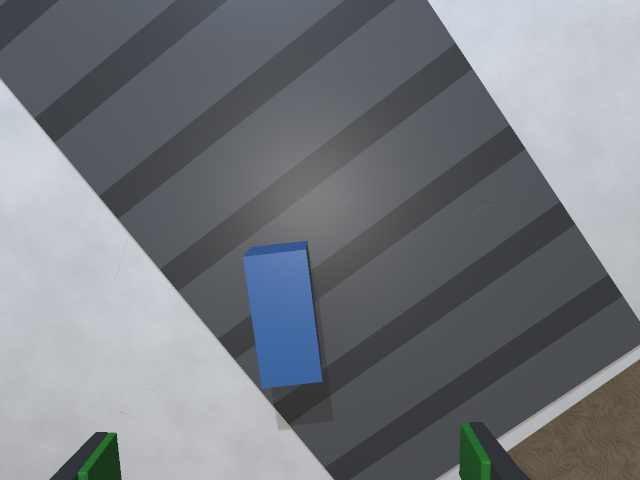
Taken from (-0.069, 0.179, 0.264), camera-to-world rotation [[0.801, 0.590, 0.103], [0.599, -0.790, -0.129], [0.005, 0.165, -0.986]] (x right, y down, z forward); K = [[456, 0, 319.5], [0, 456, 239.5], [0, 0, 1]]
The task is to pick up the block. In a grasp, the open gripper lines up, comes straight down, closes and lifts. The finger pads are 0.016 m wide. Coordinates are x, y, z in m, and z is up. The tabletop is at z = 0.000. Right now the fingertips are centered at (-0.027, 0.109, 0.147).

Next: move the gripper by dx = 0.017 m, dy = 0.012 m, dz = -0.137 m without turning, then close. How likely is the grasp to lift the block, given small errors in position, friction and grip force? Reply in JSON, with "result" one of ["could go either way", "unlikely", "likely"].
{"result": "could go either way"}

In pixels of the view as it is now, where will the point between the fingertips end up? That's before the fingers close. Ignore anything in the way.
(339, 305)
